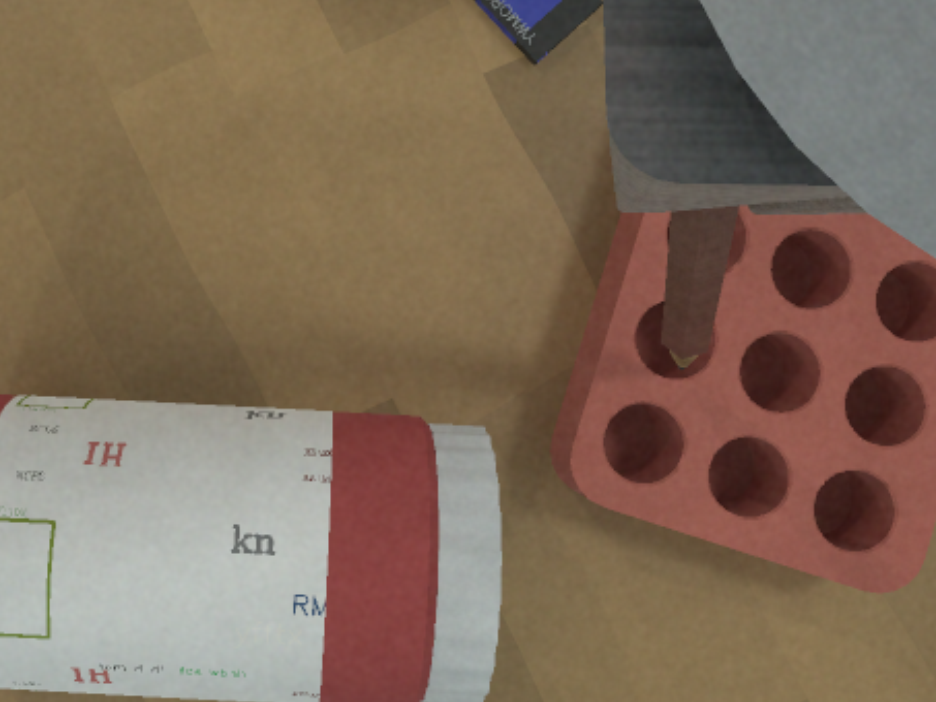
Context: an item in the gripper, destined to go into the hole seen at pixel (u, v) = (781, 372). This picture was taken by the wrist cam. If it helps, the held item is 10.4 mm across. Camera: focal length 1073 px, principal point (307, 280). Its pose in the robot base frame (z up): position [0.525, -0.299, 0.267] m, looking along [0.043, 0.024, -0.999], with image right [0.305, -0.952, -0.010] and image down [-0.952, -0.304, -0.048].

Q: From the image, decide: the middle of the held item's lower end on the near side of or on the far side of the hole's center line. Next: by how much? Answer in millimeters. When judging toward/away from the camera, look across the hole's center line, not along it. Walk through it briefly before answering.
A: Leading end at (681, 367), hole at (781, 372)
Gap along the axis ≈ 6.5 mm
Pushed straight in, it lands at (672, 367)
Its miss has a component of 109.1 px to the near side
Scale that way ≈ 4.43 px/mm
Offset = 109.1 / 4.43 = 24.6 mm
Answer: near side, 24.6 mm
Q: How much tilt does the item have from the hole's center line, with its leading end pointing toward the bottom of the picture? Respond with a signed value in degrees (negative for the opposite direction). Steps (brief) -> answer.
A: Leading end at (681, 367)
50 mm back along its center line: (693, 291)
If it were straight, that would be at (778, 377)
The difference has a component of 78.6 px toward the top of the picture
At about 5.65 px/mm, that's 78.6 / 5.65 = 13.9 mm
Its rear end leans asin(13.9 / 50) = 16° that way, so its leading end points toward the bottom of the picture
Answer: 16
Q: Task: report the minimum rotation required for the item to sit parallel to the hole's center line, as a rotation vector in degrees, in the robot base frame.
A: [20, -12, 0]
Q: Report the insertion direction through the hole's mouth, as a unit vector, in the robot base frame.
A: [0.00, 0.00, -1.00]
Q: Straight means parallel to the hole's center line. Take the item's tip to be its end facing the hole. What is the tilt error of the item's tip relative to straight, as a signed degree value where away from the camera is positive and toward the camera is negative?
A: +18°
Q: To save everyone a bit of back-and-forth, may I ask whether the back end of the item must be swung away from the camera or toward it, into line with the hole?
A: Away
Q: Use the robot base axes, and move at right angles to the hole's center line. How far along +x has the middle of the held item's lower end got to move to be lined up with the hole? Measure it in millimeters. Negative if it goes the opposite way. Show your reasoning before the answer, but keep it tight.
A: Move toward the bottom of the picture ≈ -1.0 mm, along [-0.98, -0.22, 0.00]
Move to the far side ≈ 24.6 mm, along [0.22, -0.98, 0.00]
x: -1.0 × -0.98 + 24.6 × 0.22 = 6.4 mm
Answer: 6.4
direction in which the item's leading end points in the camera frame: [0.27, 0.35, 0.90]
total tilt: 24°
